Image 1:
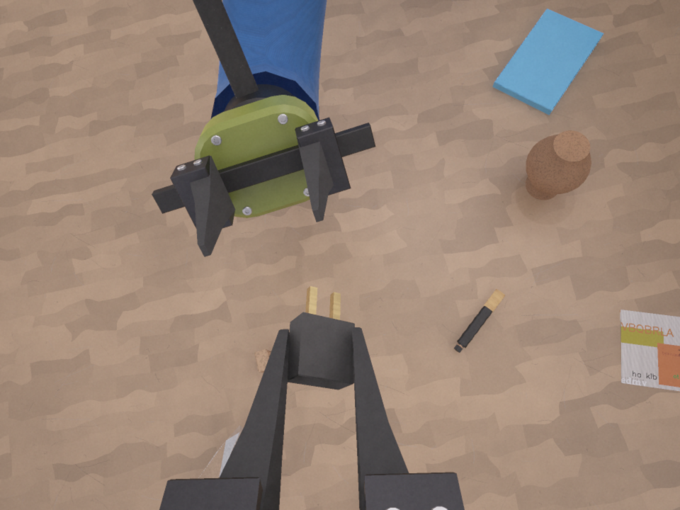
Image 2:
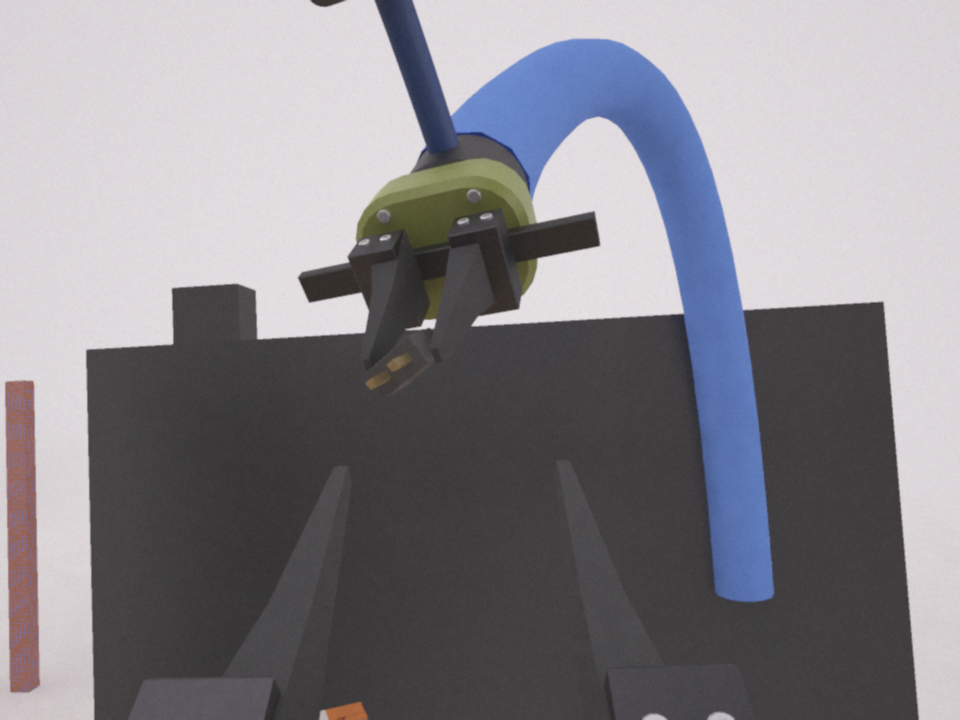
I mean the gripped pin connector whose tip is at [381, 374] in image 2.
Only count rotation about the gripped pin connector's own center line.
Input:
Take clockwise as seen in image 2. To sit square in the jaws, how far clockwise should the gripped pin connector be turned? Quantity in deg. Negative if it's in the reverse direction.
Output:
29
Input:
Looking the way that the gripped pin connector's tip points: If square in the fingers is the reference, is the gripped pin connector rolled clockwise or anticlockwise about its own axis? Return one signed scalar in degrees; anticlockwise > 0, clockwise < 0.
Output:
-29
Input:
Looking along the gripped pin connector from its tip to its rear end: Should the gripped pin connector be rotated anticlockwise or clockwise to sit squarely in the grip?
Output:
clockwise
